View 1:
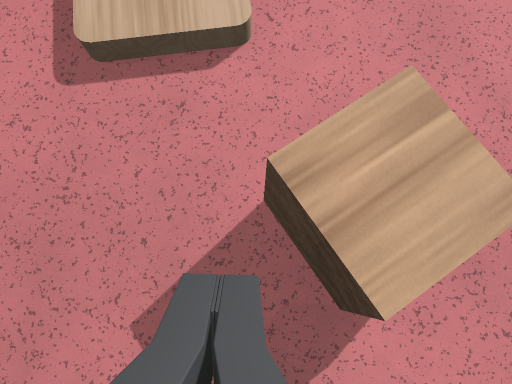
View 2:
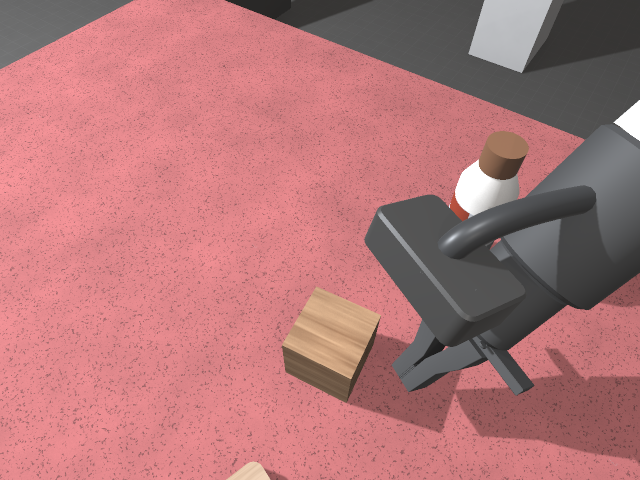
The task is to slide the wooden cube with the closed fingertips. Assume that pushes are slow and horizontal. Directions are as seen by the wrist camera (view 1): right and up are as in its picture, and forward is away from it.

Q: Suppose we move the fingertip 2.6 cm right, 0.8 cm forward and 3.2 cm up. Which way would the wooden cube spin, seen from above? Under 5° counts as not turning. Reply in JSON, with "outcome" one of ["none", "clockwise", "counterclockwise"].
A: {"outcome": "clockwise"}
